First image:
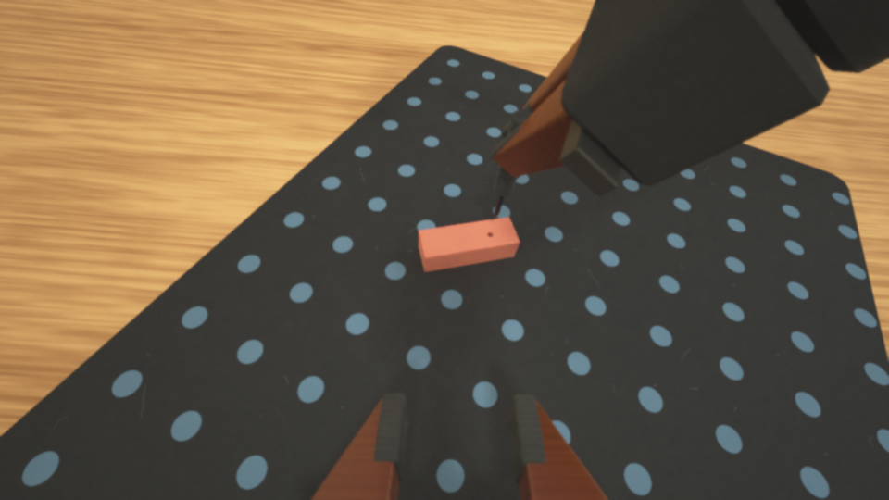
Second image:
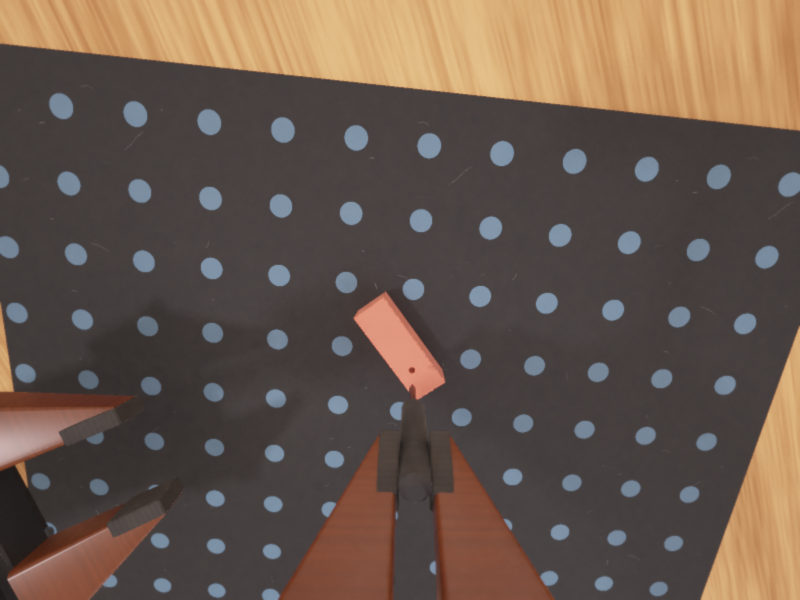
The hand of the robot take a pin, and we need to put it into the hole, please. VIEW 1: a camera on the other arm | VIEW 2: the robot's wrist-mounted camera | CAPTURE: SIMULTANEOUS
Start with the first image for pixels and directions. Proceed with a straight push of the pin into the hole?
Yes. It's lined up and straight, so slide it straight in.
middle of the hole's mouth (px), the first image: (490,234)
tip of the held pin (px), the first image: (495,217)
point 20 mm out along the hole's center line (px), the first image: (496,212)
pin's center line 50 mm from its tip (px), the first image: (516,144)
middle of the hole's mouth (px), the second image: (411,370)
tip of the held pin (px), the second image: (412,384)
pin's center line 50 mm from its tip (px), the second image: (414,455)
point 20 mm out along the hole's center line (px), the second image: (412,388)
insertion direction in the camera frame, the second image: [0.01, -0.20, 0.98]
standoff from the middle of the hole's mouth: 15.4 mm
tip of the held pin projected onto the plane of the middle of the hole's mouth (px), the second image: (411,370)
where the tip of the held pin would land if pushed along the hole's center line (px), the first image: (490,234)
